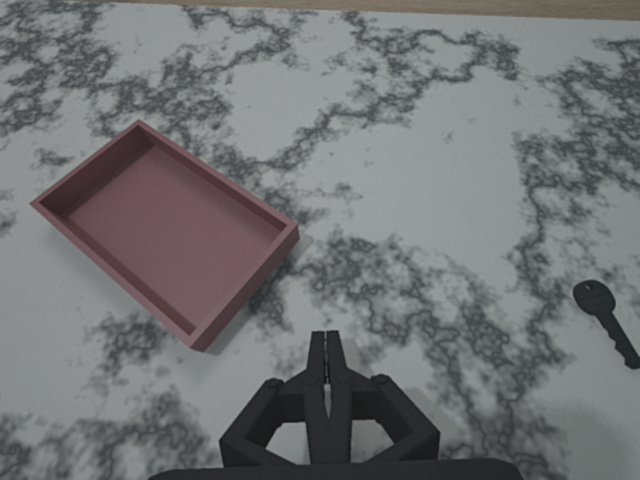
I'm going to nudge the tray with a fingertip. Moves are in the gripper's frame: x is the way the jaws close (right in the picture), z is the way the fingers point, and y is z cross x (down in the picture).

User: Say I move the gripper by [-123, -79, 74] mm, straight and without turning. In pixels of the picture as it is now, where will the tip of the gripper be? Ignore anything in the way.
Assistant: [127, 174]

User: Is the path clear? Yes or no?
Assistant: No
